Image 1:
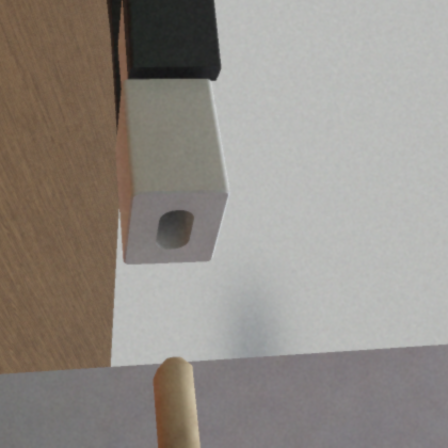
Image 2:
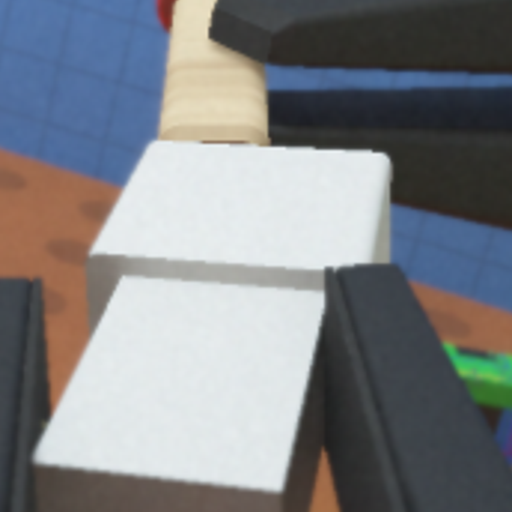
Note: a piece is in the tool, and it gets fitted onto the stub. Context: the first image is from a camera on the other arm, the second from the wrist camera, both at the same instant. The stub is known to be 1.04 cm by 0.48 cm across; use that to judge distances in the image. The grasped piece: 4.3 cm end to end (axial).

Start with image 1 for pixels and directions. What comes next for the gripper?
Swing the piece's back end 9 degrees toward the viewer, pivoting on its leading end. Move the piece 2.2 mm to the left and 4.5 mm away from the viewer. Then guide it straight on.
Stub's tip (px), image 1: (171, 364)
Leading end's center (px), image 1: (174, 230)
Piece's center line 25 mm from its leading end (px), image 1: (159, 97)
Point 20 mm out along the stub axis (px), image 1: (159, 228)
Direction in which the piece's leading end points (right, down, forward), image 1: [0.11, 0.74, -0.66]
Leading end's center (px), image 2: (267, 223)
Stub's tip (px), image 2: (212, 153)
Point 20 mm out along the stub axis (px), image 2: (208, 253)
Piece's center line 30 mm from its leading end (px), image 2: (199, 426)
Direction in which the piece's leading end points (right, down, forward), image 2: [0.29, -0.35, 0.89]
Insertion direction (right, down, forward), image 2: [0.13, -0.36, 0.93]
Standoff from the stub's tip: 17.7 mm
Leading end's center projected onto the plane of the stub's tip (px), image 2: (264, 137)
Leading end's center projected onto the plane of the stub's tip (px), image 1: (186, 354)
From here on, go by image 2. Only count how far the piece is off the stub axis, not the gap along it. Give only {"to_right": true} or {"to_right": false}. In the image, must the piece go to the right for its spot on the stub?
{"to_right": false}
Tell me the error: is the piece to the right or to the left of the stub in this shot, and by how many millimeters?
To the right, 4.8 millimeters
